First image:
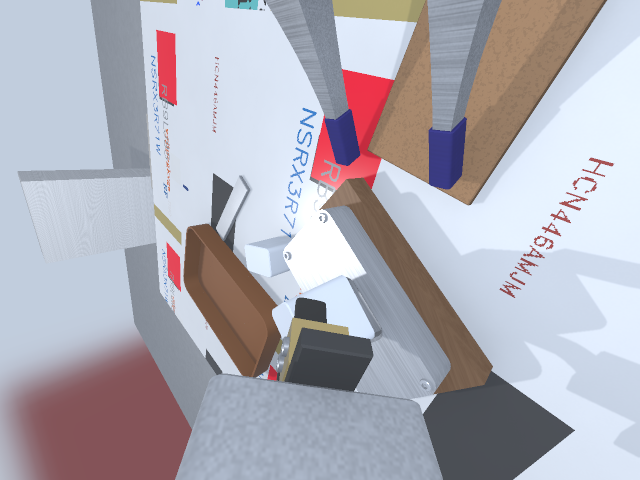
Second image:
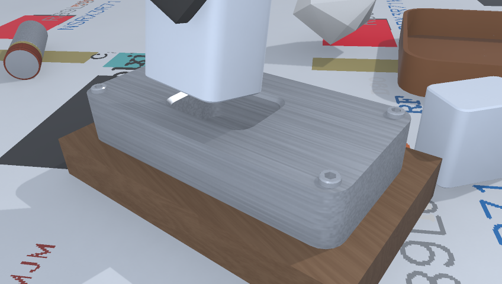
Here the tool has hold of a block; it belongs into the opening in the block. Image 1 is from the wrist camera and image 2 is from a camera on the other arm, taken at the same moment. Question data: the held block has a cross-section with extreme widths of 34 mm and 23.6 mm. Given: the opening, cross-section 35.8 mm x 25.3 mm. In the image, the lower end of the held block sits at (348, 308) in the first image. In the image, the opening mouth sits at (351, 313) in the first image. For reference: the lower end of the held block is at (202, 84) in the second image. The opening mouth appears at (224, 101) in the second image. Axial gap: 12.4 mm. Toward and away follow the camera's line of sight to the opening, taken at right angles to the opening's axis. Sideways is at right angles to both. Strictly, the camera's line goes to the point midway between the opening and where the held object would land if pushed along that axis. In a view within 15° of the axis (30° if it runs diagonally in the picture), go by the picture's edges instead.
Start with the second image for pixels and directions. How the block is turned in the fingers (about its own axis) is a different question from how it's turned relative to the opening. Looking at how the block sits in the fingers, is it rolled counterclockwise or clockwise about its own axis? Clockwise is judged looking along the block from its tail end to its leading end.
Clockwise

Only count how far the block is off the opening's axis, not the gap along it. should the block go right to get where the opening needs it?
yes

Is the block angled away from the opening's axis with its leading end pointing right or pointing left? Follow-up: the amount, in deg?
Left, 8°

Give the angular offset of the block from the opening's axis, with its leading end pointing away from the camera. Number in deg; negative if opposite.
-7

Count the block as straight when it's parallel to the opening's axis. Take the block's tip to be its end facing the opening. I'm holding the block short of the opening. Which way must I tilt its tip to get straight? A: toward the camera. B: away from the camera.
B

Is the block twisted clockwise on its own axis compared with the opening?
Yes

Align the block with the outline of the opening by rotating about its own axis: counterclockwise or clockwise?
Counterclockwise

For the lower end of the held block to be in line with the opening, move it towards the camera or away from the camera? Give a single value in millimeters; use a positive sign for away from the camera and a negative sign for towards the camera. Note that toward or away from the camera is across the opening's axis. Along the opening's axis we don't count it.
11.2

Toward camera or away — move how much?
11.2 mm away from the camera.
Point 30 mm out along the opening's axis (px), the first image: (314, 335)
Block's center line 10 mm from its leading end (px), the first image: (334, 317)
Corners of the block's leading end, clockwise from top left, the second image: (143, 75), (196, 68), (263, 92), (210, 104)
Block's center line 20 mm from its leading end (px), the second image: (206, 20)
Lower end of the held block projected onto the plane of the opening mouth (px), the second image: (205, 117)
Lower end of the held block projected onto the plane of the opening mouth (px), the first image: (362, 300)
